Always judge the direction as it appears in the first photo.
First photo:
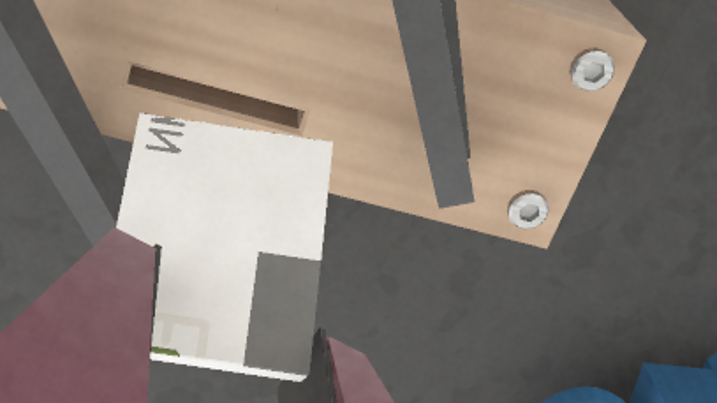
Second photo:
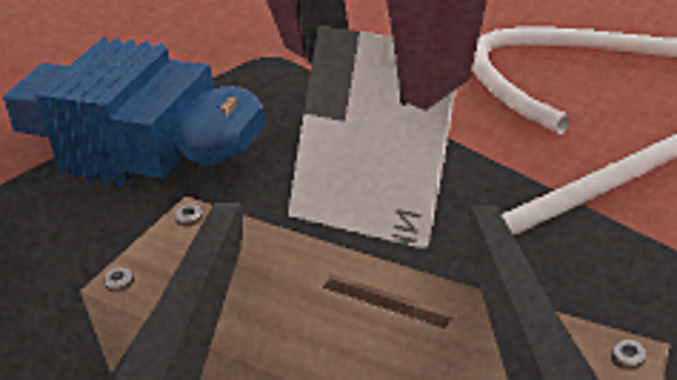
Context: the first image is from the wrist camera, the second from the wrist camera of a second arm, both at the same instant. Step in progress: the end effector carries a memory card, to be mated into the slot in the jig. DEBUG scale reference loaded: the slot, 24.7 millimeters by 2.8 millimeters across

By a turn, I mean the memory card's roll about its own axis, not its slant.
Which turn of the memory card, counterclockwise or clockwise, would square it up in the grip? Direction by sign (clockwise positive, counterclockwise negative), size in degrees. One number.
21
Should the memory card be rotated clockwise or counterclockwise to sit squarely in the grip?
Clockwise
